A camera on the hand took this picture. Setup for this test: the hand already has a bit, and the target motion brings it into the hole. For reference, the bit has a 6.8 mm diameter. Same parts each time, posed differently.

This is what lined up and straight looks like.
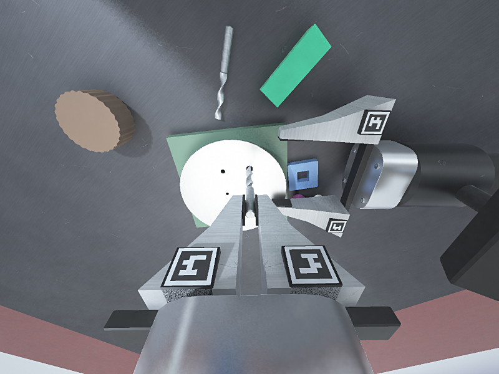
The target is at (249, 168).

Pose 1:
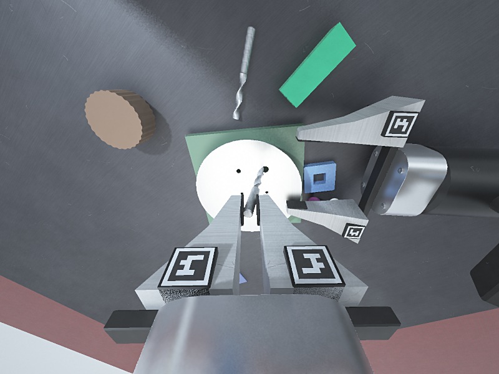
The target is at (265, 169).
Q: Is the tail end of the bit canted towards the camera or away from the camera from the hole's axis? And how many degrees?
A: towards, 1°

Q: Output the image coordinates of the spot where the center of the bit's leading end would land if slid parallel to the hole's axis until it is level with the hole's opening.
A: (262, 170)

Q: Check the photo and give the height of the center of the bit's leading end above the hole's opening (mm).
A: 0 mm

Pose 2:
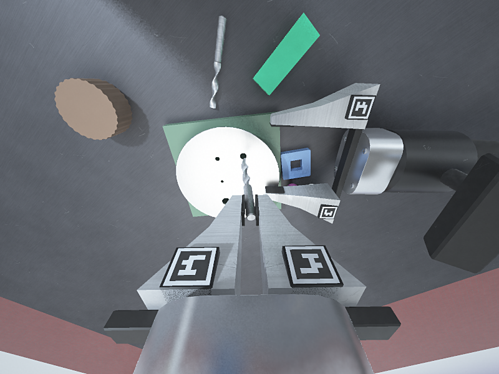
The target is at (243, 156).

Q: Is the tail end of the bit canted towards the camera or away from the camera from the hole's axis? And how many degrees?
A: away, 9°

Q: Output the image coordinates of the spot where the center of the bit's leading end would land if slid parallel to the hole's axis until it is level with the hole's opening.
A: (244, 156)

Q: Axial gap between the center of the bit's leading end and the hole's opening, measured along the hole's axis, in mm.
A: Unclear at this size: roughly 4 to 23 mm. A closer look would help.

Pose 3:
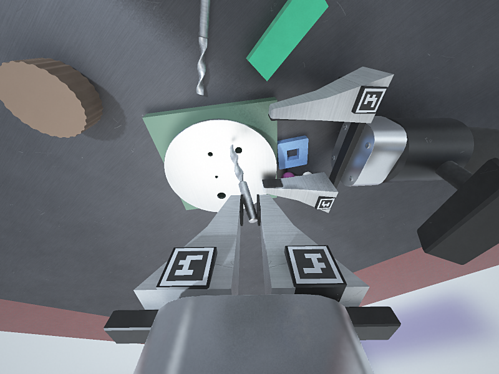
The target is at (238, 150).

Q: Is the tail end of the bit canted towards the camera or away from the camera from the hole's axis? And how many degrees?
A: away, 18°

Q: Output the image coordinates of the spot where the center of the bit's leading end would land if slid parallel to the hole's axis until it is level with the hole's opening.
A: (231, 143)

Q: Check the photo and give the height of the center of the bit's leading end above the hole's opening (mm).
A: 7 mm

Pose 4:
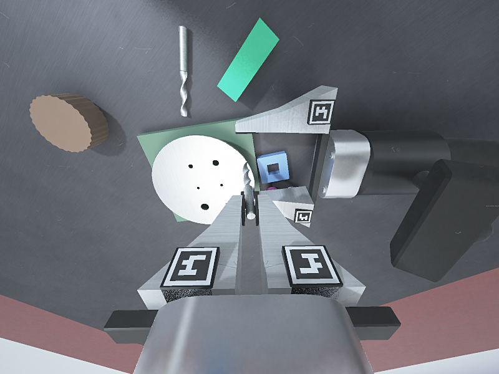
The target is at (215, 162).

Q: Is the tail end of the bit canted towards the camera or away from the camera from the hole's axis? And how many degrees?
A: away, 2°

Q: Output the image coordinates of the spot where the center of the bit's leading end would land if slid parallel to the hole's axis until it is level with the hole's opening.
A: (245, 161)

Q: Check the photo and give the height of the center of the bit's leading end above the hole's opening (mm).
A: 9 mm

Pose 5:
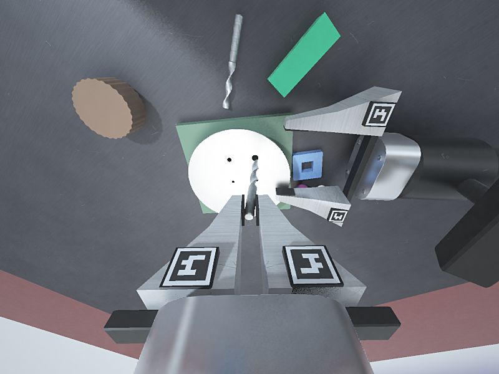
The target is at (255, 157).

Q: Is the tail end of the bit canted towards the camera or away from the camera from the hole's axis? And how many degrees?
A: away, 5°

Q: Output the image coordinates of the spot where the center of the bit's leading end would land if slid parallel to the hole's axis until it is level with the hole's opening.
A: (256, 157)

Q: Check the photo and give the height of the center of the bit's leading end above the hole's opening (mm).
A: 12 mm

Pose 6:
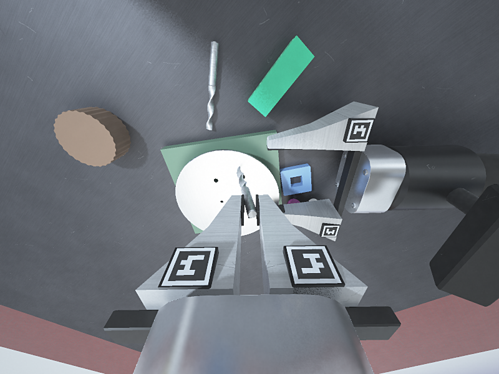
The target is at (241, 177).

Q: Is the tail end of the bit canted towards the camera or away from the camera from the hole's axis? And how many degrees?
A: towards, 2°

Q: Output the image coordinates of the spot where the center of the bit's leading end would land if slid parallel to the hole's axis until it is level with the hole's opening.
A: (238, 169)

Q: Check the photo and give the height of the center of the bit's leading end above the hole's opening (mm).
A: 0 mm
